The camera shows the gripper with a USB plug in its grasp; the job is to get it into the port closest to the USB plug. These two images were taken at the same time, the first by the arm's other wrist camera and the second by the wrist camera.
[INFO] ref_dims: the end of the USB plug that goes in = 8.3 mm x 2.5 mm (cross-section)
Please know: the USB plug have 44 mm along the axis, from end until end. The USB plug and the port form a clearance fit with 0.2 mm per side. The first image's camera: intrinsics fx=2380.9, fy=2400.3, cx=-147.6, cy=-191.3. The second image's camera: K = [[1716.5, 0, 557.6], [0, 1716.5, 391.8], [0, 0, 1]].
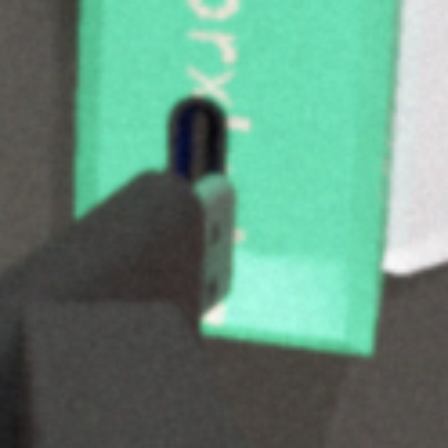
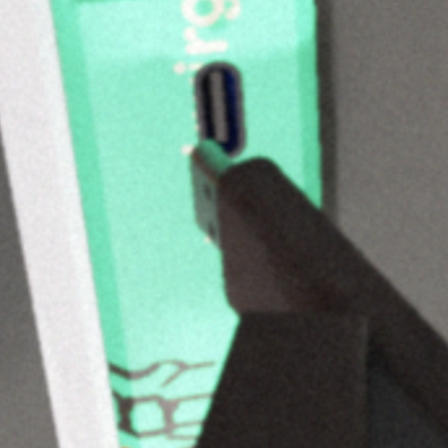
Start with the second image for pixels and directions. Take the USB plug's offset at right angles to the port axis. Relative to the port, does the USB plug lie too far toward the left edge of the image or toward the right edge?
It lies too far toward the left edge.
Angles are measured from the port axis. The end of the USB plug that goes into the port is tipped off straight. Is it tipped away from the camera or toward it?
toward
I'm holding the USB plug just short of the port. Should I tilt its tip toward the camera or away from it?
Away from the camera.
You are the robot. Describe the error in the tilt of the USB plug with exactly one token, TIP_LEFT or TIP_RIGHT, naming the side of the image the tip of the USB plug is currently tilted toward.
TIP_LEFT
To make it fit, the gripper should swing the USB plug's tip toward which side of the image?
Right
